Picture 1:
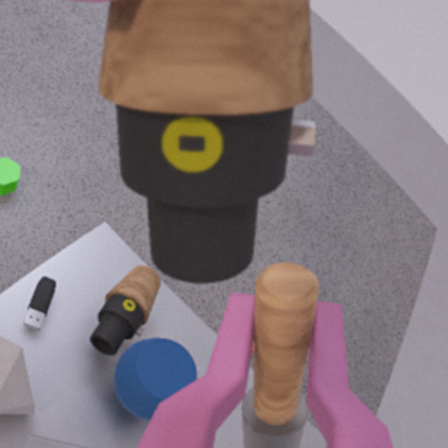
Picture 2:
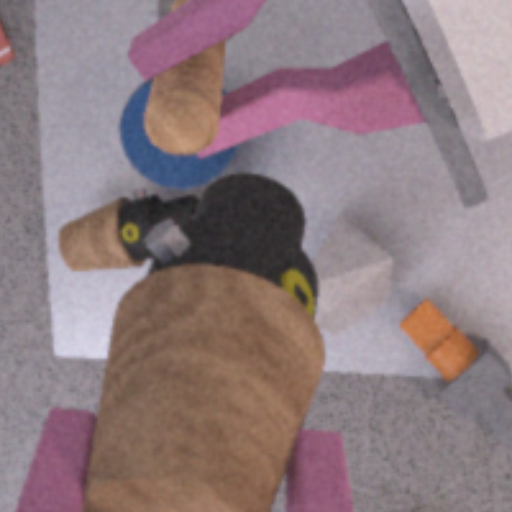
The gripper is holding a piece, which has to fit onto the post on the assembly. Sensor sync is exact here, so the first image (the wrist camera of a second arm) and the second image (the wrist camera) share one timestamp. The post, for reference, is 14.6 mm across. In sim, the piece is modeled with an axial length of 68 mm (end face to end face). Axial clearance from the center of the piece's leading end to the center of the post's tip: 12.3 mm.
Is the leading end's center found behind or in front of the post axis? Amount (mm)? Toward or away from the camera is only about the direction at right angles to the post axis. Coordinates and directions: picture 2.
behind, 11 mm

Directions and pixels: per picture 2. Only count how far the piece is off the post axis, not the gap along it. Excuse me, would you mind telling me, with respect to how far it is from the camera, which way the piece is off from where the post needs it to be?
Too far from the camera
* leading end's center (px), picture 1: (202, 251)

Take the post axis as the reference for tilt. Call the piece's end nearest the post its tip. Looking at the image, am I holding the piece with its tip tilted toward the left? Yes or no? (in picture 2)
No

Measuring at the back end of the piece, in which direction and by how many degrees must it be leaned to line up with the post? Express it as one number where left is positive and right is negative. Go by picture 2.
-8°
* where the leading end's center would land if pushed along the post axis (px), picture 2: (252, 180)
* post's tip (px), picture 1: (287, 280)
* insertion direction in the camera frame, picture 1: [-0.04, 0.67, 0.74]

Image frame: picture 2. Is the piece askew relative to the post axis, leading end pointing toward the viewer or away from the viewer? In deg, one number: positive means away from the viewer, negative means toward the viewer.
-3
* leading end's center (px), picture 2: (251, 216)

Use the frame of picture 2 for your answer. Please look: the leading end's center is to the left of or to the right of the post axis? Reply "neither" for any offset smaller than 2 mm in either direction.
right
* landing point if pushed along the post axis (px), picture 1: (206, 292)
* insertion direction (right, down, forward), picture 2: [0.08, -0.74, 0.66]
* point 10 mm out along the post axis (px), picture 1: (290, 247)
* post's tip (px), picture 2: (180, 128)
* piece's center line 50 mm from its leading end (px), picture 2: (196, 425)
